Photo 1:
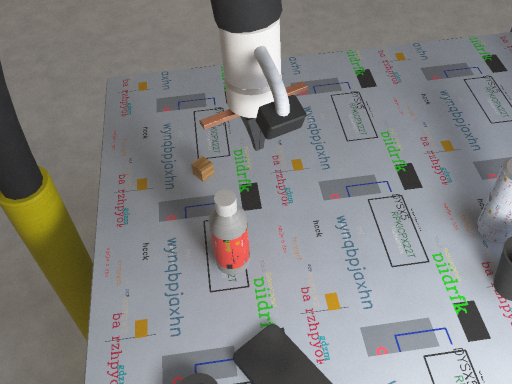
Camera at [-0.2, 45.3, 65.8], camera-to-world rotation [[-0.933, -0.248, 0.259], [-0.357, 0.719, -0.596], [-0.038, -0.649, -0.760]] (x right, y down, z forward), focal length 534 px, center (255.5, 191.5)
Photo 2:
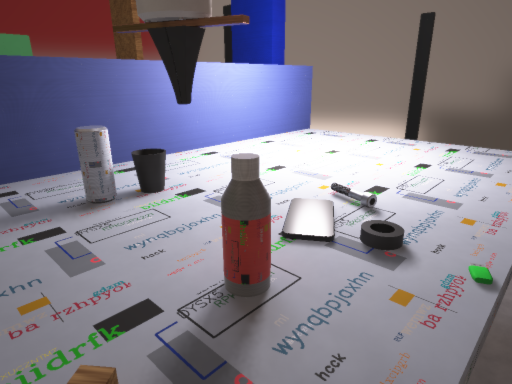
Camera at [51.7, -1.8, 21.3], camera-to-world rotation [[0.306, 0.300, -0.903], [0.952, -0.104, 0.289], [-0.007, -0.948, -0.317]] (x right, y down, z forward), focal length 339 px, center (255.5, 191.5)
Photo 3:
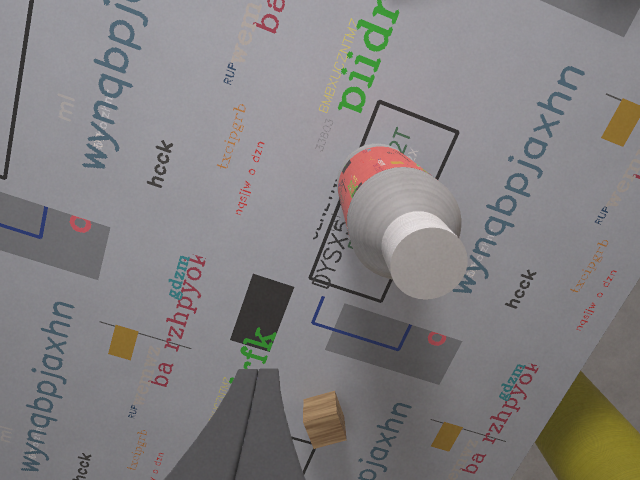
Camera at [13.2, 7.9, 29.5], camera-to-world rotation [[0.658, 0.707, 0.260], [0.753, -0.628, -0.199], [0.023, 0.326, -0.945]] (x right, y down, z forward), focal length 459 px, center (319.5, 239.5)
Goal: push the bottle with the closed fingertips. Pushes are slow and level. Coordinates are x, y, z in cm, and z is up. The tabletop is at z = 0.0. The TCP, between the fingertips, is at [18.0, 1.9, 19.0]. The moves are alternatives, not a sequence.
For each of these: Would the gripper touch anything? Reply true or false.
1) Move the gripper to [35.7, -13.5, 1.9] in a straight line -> false
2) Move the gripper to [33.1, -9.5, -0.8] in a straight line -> true
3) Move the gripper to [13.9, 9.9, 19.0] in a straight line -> false
